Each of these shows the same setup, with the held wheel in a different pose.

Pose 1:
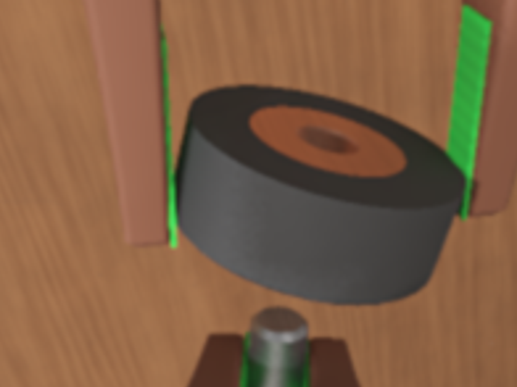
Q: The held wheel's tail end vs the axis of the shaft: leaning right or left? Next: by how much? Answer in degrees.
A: 11° right

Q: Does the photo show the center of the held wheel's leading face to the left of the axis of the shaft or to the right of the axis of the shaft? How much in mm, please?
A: 2.1 mm right

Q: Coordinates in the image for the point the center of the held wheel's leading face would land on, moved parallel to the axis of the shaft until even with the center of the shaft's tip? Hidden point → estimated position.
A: (293, 310)

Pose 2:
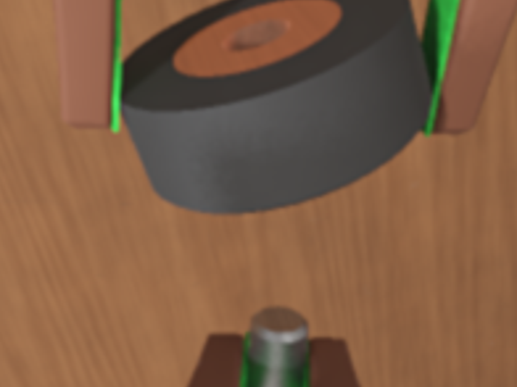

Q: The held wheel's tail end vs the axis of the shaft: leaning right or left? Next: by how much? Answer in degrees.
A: 20° left

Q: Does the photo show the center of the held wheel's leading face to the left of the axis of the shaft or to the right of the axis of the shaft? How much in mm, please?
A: 1.0 mm left

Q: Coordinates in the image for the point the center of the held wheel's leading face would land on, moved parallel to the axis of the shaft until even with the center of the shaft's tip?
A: (274, 315)

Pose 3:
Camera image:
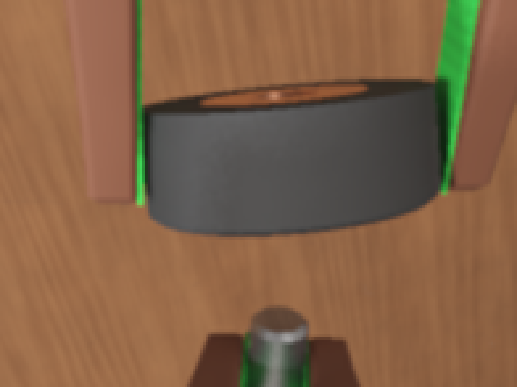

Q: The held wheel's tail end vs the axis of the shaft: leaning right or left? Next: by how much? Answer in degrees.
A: 9° left

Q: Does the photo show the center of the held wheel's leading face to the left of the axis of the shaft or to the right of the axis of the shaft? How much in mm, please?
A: 0.5 mm right

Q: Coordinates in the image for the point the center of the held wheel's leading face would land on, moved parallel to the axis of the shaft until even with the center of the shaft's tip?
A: (282, 328)

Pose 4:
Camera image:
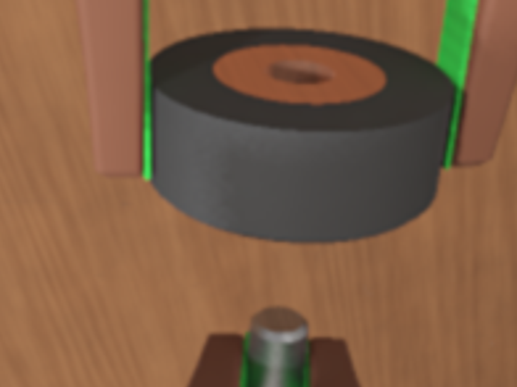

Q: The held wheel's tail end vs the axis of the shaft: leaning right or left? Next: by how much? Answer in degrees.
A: 0°

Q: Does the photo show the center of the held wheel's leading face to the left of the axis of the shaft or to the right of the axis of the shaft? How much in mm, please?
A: 0.0 mm

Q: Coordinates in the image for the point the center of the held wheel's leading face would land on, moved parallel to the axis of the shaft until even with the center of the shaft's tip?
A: (280, 319)

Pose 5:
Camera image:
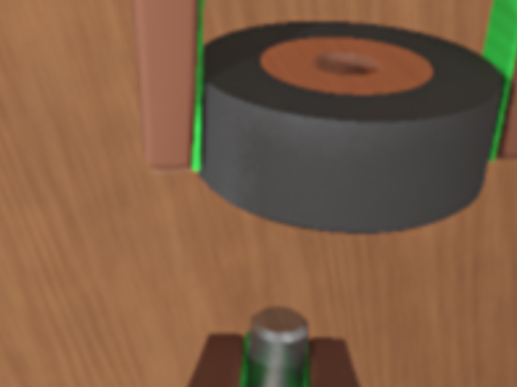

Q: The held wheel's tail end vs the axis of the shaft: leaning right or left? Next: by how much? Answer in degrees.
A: 1° left

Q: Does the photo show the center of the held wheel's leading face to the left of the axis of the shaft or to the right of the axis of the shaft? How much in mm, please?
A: 6.6 mm right

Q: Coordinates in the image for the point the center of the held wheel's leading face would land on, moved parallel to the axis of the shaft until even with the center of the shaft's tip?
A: (321, 317)

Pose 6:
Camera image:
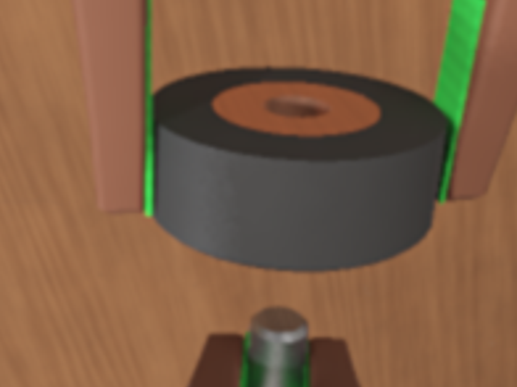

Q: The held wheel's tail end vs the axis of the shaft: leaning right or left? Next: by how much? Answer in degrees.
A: 1° left

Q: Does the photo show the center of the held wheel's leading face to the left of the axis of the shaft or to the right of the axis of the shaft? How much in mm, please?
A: 0.1 mm right

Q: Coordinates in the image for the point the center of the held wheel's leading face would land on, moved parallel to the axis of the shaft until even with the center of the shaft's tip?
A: (280, 319)

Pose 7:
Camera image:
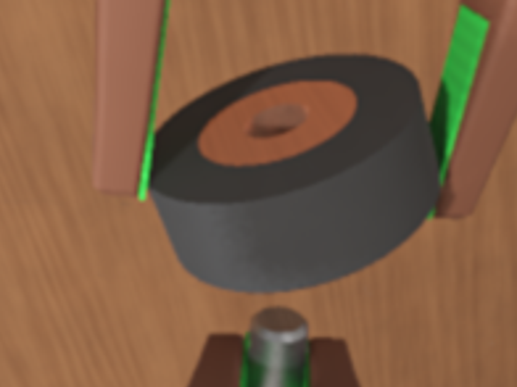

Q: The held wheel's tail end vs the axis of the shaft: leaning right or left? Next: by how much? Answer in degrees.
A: 19° left

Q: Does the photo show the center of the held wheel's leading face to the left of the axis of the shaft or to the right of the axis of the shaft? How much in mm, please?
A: 2.4 mm right

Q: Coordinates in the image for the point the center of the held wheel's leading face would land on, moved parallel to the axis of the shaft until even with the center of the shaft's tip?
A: (295, 306)

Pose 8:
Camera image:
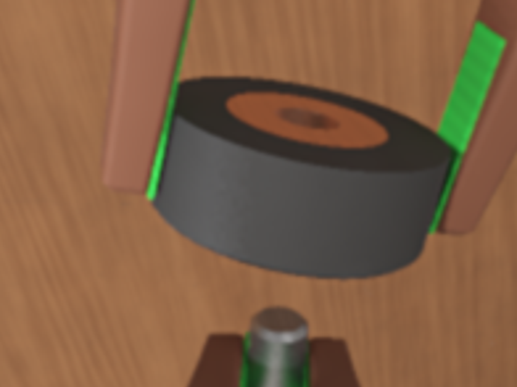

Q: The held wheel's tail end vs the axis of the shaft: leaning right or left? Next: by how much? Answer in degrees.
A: 7° right

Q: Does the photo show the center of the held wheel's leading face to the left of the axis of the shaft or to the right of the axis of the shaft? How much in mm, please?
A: 0.3 mm left

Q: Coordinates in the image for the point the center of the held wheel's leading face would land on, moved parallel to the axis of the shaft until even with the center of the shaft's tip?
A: (278, 314)
